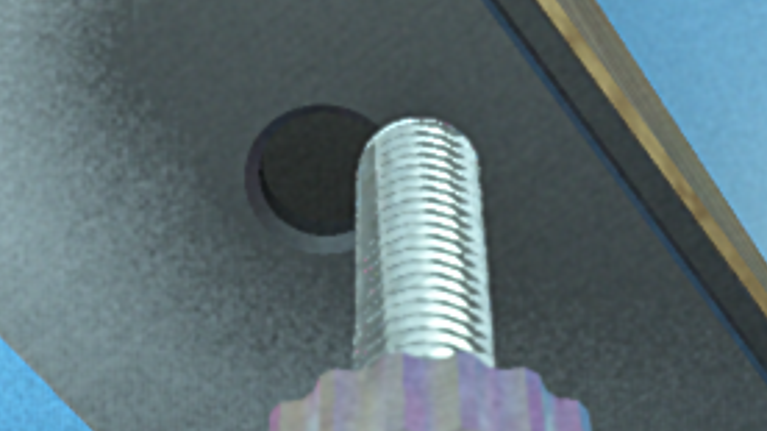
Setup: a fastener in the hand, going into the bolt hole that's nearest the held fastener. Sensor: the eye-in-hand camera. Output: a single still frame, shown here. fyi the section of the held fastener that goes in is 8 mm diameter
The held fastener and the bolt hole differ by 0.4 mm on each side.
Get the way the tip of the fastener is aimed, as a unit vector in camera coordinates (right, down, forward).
[-0.02, -0.64, 0.77]

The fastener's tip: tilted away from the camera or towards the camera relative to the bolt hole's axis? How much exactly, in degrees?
10° towards

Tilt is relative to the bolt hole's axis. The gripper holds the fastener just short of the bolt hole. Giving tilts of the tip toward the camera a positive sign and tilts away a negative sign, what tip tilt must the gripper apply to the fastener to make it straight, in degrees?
-10°

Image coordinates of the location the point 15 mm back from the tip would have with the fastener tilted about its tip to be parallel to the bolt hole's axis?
(419, 263)

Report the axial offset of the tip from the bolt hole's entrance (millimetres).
3.7

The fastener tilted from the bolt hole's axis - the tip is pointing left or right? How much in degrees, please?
2° left

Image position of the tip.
(418, 168)

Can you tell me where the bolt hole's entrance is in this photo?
(323, 180)

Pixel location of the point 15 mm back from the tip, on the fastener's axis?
(422, 304)

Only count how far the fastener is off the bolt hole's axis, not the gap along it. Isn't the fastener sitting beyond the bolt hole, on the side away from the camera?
No

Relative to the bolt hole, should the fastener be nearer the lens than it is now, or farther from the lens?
Farther

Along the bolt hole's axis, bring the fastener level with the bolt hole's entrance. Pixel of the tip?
(418, 148)

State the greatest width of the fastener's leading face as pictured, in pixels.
119

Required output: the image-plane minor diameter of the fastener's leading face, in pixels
102
